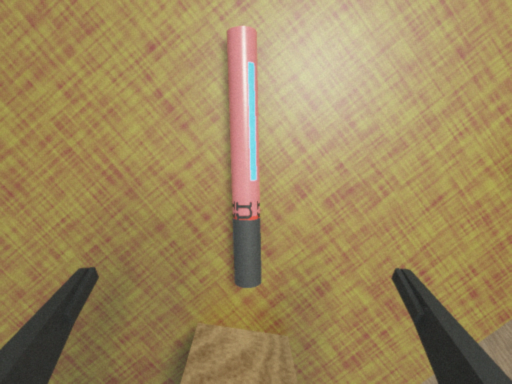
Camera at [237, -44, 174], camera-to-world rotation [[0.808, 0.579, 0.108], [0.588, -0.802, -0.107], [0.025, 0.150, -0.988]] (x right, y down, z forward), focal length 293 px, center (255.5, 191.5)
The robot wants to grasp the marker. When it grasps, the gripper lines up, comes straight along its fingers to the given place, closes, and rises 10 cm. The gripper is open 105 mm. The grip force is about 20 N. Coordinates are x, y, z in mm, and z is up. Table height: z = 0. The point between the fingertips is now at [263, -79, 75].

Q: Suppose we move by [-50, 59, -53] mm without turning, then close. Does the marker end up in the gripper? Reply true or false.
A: false

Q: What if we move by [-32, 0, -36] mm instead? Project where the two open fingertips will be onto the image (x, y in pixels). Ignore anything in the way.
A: [78, 201] and [304, 203]

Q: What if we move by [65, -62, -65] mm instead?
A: [189, 363] and [358, 362]
